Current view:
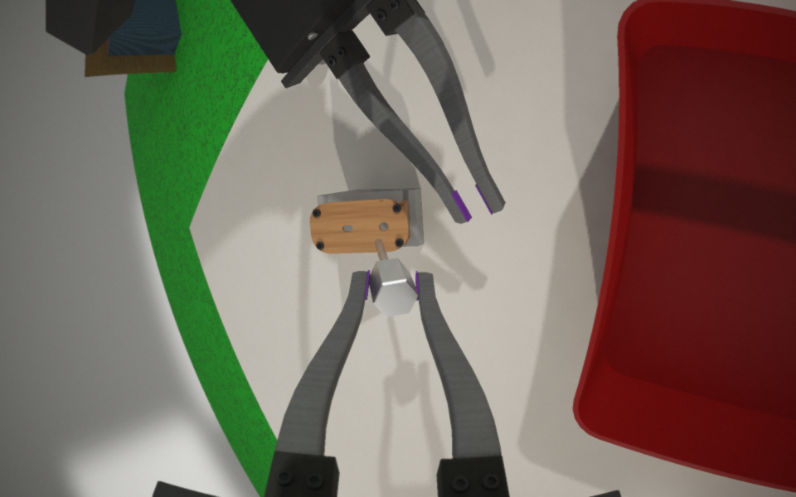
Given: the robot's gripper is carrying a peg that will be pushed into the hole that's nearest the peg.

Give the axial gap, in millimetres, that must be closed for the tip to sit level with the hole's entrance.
Unclear from nearly end-on: about 5 to 28 mm. A side view would help.

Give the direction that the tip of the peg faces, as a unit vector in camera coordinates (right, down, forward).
[-0.17, -0.41, 0.89]

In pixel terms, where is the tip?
(378, 242)

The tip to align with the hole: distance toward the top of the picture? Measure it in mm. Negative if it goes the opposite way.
6.5

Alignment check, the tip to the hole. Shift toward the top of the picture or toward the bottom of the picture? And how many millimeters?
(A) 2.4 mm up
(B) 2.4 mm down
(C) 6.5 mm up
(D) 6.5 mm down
C

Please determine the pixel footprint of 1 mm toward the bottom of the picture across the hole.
1.7

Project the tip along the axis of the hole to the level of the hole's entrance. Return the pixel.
(382, 237)

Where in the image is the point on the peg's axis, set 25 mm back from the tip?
(384, 262)

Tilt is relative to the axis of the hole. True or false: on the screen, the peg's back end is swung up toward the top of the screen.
False

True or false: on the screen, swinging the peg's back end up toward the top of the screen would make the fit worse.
False

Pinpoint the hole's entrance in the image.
(383, 226)
